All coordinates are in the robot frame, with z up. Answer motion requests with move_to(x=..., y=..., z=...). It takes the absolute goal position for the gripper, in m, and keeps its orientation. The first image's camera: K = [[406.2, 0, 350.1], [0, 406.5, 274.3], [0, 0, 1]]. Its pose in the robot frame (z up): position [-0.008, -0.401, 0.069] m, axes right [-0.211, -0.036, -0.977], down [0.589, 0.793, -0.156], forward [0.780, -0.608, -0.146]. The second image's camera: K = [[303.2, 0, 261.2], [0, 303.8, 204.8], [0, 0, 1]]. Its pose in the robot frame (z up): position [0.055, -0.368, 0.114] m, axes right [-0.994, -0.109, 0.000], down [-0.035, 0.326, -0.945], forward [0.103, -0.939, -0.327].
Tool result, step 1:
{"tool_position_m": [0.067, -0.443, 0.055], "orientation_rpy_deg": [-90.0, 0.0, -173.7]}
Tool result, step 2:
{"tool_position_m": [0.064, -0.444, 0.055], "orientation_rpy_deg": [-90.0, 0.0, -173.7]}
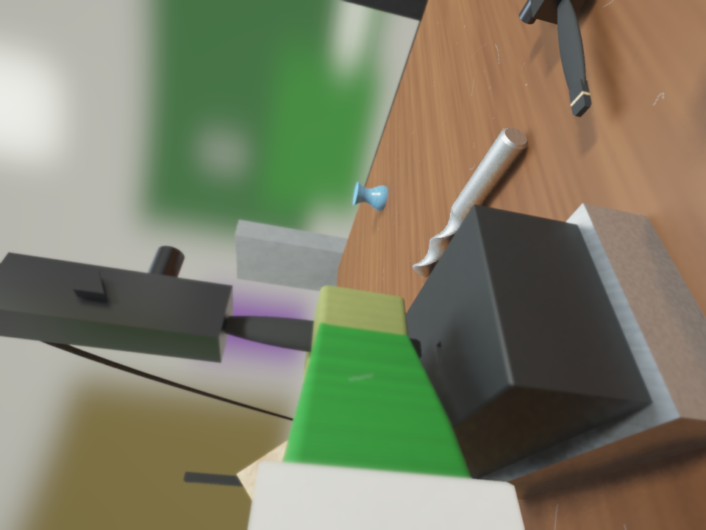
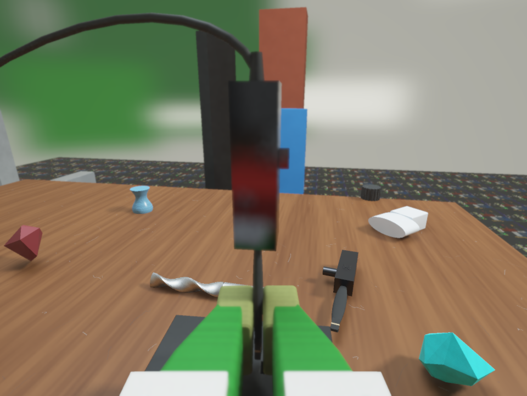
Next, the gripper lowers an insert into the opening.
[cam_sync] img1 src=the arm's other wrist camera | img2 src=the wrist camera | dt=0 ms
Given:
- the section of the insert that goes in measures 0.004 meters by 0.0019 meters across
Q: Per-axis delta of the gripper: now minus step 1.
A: [-0.003, -0.001, 0.000]
